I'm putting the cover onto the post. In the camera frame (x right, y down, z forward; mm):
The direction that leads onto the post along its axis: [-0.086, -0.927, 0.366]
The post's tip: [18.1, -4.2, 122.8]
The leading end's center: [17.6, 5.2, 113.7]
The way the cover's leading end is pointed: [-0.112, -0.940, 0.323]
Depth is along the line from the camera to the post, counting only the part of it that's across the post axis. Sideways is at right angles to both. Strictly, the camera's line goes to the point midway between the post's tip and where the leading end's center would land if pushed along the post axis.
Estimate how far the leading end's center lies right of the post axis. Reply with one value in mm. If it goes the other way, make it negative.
-0.5
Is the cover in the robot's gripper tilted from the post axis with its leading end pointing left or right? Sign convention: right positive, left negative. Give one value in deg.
-1
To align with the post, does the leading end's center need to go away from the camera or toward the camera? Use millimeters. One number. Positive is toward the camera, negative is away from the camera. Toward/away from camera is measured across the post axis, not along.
-5.2
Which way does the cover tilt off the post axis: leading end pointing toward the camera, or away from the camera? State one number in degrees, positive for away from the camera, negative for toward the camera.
-3
